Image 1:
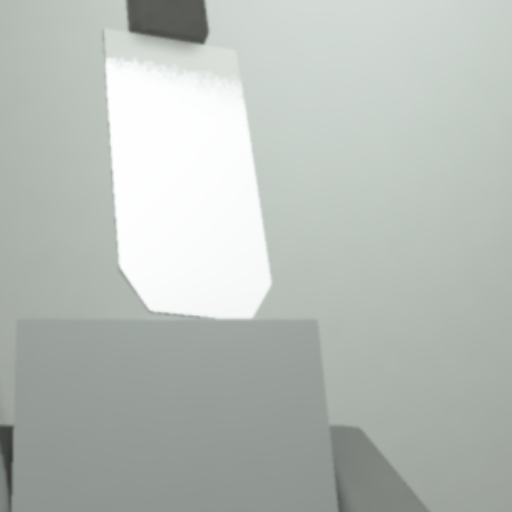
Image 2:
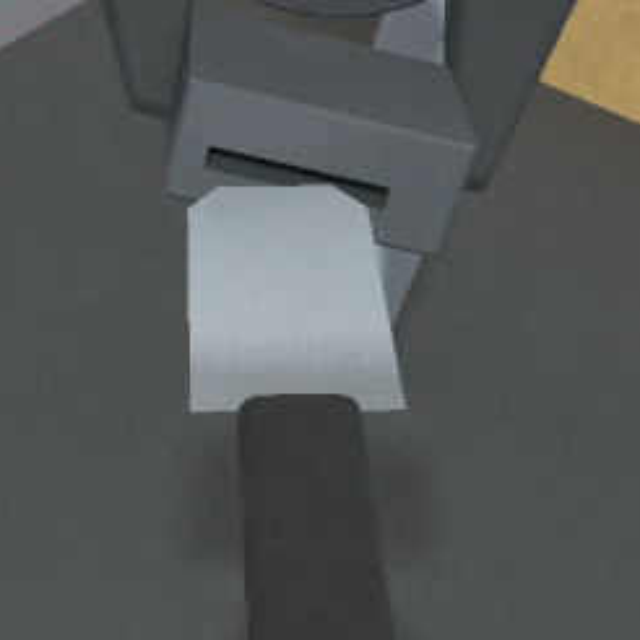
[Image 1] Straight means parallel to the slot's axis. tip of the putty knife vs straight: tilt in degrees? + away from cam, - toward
-4°
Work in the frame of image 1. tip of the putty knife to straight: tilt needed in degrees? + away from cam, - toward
+4°
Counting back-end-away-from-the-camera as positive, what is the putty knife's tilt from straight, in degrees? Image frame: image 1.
4 degrees
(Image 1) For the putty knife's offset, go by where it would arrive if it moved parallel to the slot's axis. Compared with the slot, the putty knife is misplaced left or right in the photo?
Right
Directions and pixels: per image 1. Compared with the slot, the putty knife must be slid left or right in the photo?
Left
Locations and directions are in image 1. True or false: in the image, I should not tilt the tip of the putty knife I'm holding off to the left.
False
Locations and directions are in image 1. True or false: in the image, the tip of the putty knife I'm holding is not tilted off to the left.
True
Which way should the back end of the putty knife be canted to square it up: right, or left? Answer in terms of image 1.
It should be canted right.
